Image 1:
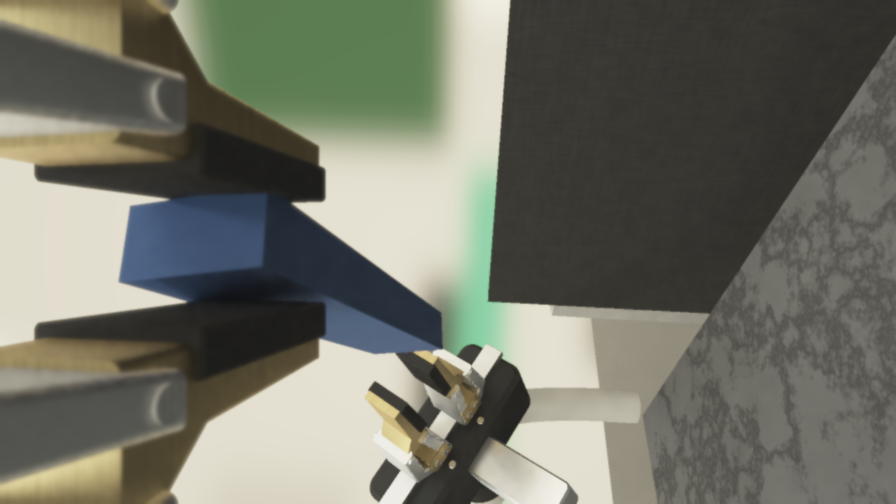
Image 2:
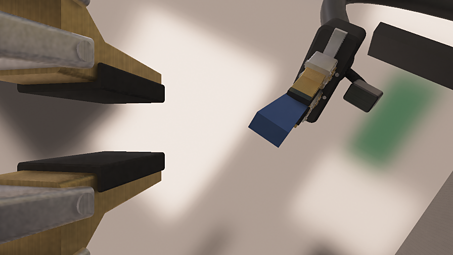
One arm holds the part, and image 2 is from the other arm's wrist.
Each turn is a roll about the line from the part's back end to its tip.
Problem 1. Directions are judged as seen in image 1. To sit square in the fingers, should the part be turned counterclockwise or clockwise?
Clockwise
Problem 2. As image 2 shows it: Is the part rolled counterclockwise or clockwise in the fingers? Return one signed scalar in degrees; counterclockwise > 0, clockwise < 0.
-6
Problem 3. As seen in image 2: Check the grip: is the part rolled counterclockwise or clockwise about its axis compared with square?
Clockwise
